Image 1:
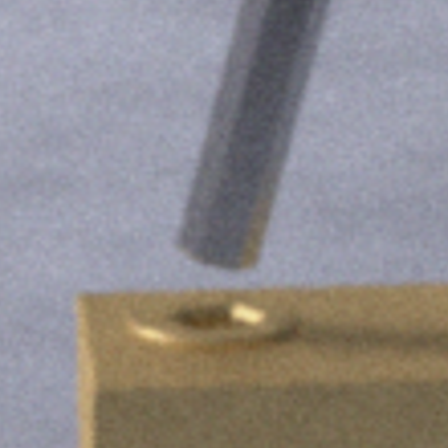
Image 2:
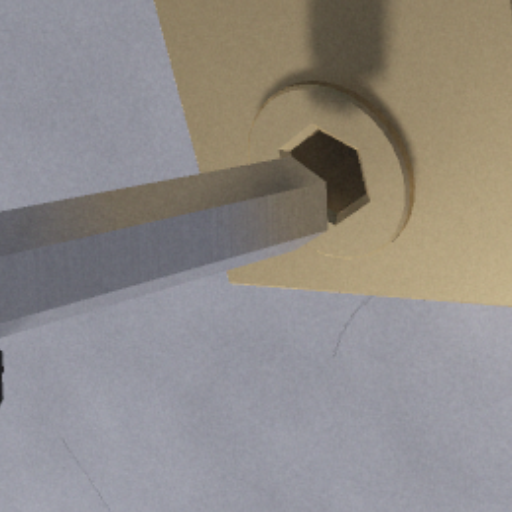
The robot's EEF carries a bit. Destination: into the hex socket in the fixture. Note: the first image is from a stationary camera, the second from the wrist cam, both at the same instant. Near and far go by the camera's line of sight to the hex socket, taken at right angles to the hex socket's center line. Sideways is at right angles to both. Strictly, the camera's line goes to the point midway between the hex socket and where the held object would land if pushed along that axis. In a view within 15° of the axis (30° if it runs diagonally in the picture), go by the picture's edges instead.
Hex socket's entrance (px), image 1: (214, 317)
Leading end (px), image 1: (214, 260)
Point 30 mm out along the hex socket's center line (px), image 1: (212, 72)
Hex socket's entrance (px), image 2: (323, 175)
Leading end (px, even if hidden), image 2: (296, 202)
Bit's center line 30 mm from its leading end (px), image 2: (84, 254)
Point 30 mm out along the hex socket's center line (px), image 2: (152, 303)
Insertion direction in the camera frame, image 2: [0.56, -0.38, 0.74]
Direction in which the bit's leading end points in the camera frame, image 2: [0.62, -0.11, 0.77]
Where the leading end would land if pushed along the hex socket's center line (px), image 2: (332, 175)
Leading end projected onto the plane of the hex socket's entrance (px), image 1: (215, 319)
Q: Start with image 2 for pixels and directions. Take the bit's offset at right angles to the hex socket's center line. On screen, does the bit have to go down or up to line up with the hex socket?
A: Up
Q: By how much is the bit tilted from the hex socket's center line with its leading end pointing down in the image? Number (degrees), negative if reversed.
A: +14
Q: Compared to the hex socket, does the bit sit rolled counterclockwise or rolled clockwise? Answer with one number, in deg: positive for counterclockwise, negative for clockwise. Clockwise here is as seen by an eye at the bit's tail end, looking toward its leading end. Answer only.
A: -2
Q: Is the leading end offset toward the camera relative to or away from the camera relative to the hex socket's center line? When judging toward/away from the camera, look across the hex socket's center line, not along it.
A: Toward
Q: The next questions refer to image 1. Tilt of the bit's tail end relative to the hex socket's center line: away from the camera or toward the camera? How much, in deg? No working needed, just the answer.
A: Away, 3 deg
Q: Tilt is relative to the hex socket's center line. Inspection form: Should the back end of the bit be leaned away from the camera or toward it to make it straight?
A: The back end should be leaned 3° toward the camera.
